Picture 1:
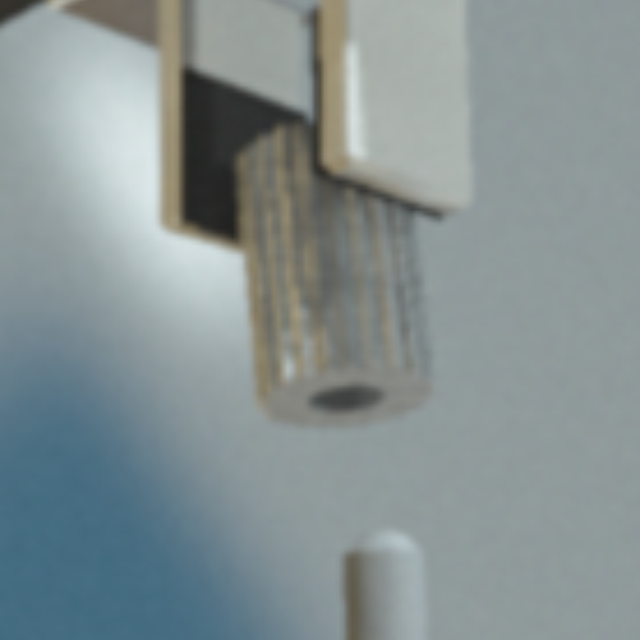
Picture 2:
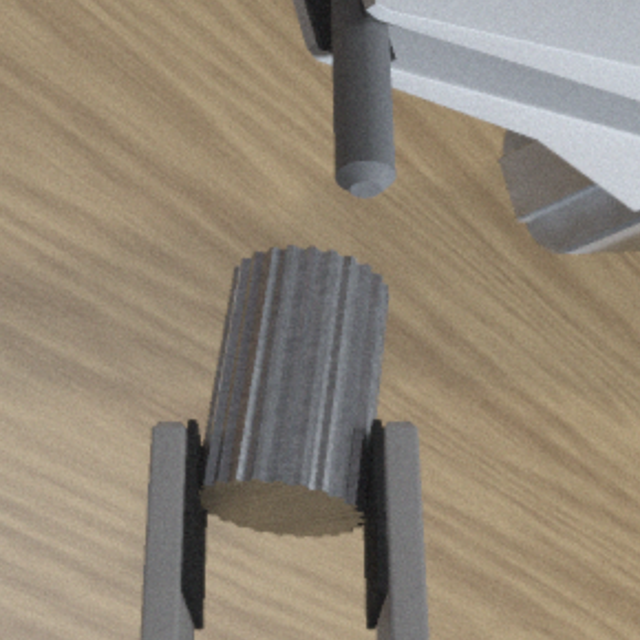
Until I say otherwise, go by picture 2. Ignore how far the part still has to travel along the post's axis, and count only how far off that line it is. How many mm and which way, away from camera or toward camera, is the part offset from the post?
3.2 mm toward the camera.
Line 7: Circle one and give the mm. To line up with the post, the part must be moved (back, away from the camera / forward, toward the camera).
Back, away from the camera, 3.2 mm
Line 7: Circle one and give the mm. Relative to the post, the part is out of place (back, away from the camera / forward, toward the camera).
Forward, toward the camera, 3.2 mm
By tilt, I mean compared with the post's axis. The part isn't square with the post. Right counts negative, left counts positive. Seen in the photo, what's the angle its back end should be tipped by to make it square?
-7°
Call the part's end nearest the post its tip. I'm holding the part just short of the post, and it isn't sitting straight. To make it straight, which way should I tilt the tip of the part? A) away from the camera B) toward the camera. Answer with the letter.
B
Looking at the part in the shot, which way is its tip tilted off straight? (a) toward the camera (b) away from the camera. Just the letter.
b
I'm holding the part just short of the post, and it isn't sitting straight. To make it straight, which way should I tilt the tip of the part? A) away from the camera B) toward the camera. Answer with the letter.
B
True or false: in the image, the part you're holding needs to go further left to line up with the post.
False
